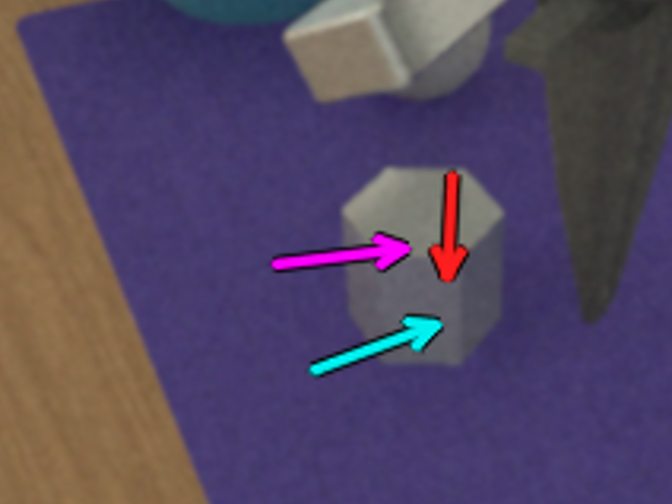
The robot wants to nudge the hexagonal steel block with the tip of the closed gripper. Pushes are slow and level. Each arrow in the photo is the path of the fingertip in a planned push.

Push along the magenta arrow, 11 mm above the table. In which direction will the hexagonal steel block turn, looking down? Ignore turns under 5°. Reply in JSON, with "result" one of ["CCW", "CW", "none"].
{"result": "CW"}
